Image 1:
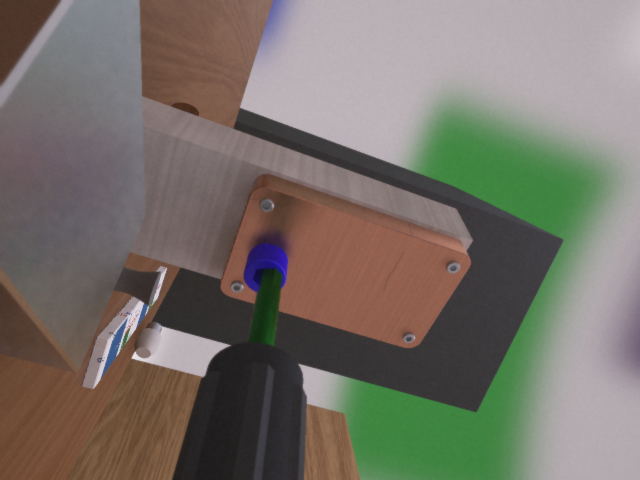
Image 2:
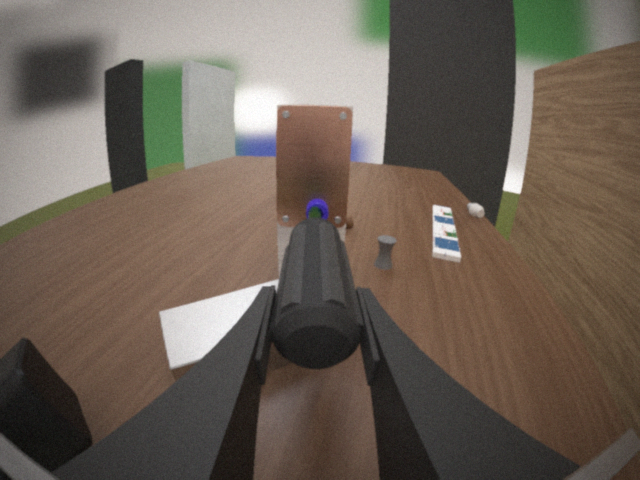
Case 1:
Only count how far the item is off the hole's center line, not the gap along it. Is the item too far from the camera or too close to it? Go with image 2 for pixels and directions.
Too close to the camera, by 1.8 mm.
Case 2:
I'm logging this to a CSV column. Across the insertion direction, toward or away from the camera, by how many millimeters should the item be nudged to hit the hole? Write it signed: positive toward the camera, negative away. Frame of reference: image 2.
-1.8
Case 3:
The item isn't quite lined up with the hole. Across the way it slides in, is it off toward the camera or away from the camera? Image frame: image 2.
toward
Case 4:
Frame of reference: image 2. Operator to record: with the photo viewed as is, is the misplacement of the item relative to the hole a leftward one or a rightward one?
Leftward
